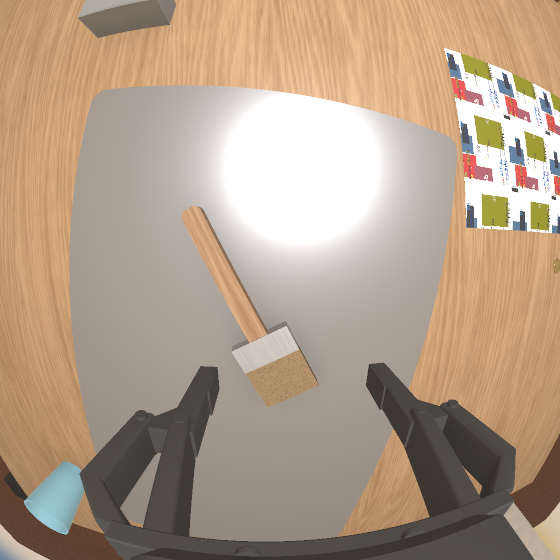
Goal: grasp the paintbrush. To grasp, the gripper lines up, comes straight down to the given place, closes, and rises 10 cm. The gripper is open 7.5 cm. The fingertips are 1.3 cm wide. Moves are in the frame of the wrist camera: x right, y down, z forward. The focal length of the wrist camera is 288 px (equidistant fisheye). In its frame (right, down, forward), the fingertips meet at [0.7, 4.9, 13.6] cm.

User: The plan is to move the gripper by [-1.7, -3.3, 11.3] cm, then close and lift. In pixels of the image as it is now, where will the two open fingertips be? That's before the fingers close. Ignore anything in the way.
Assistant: [225, 298] and [311, 298]

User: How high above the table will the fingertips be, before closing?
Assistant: 0.9 cm

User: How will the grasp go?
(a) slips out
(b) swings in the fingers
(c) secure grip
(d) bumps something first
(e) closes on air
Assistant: d
